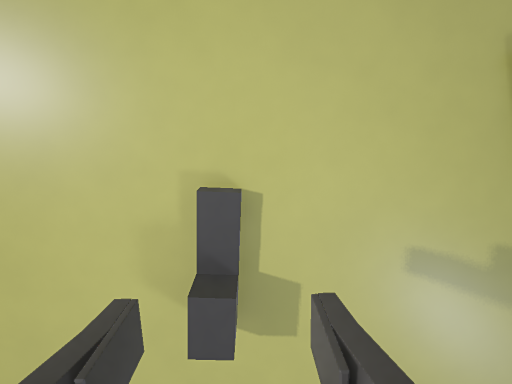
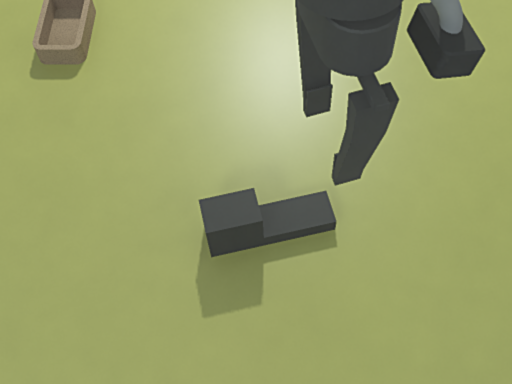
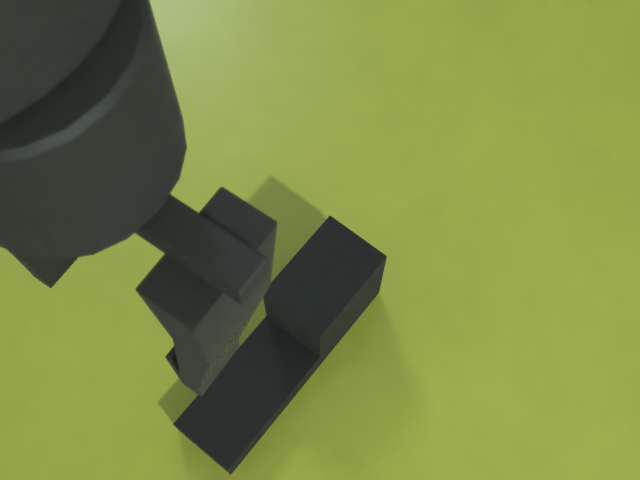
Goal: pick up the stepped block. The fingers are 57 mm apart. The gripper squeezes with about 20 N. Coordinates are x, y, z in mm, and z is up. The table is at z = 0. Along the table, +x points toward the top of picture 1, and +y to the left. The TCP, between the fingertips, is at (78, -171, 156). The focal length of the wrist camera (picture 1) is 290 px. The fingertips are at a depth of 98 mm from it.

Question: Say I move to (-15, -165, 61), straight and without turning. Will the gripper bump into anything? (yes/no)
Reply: no

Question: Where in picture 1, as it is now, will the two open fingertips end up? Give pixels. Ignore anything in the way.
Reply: (191, 351) and (269, 349)
